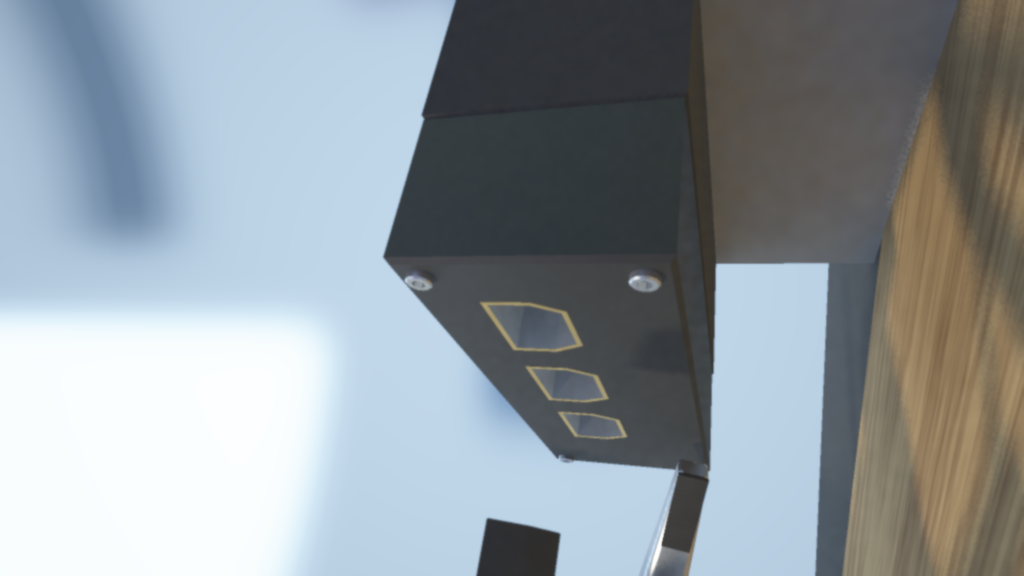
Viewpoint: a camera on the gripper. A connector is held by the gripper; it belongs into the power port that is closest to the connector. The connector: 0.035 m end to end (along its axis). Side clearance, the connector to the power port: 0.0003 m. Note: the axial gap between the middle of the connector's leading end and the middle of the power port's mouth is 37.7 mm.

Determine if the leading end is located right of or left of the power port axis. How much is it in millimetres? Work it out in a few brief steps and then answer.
Leading end at (522, 529), power port at (535, 328)
Gap along the axis ≈ 37.7 mm
Pushed straight in, it lands at (549, 350)
Its miss has a component of 16.5 px right
Scale that way ≈ 4.71 px/mm
Offset = 16.5 / 4.71 = 3.5 mm
=> 3.5 mm right
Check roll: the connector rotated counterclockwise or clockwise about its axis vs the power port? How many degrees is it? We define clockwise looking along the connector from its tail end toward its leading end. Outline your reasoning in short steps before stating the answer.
Across its leading end, its midline runs from (487, 523) to (558, 536)
Matched to the power port, that would run from (489, 524) to (557, 534)
So it's rolled about 18° clockwise
=> 18 degrees clockwise
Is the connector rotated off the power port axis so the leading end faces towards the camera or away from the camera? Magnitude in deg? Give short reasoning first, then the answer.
If it were straight, the connector would be seen about 83° from end-on
It's seen about 85° from end-on
Its tail end leans 85 - 83 = 2° away from the camera, so its leading end points towards the camera
=> 2 degrees towards
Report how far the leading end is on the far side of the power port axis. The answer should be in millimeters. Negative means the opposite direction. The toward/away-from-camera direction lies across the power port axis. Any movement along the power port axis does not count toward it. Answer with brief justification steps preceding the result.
Leading end at (522, 529), power port at (535, 328)
Gap along the axis ≈ 37.7 mm
Pushed straight in, it lands at (549, 350)
Its miss has a component of 19.2 px away from the camera
Scale that way ≈ 1.83 px/mm
Offset = 19.2 / 1.83 = 10.5 mm
=> +10.5
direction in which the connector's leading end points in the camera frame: [0.17, -0.89, 0.43]
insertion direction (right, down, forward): [0.16, -0.87, 0.46]
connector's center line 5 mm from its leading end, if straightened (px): (518, 557)
